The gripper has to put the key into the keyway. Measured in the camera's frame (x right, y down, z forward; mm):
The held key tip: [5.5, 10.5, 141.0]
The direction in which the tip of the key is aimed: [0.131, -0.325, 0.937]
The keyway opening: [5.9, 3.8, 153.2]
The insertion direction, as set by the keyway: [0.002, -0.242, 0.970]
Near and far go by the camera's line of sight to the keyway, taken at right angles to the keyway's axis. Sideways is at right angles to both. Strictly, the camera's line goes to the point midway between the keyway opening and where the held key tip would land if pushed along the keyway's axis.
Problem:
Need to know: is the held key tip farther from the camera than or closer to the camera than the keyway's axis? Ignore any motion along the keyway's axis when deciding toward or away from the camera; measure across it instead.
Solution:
farther

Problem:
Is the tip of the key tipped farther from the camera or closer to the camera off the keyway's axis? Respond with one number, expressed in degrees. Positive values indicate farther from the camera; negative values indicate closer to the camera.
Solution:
-4.2

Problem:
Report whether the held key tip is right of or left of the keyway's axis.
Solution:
left

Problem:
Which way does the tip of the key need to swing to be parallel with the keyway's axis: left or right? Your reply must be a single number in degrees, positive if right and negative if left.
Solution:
-8.0
